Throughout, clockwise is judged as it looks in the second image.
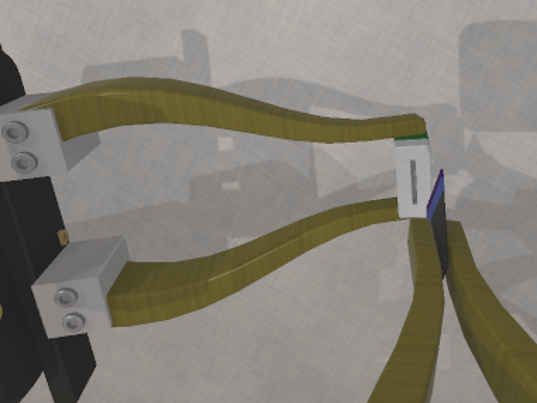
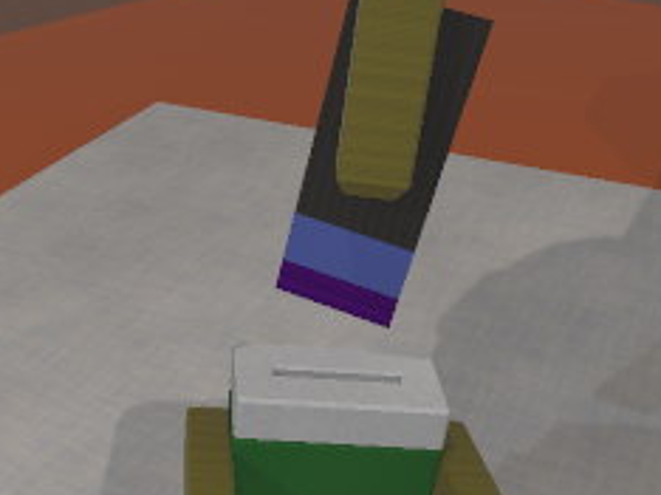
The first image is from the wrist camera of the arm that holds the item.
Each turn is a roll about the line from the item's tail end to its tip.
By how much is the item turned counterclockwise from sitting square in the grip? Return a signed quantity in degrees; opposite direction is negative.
-10
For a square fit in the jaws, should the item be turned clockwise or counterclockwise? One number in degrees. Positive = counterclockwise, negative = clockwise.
10
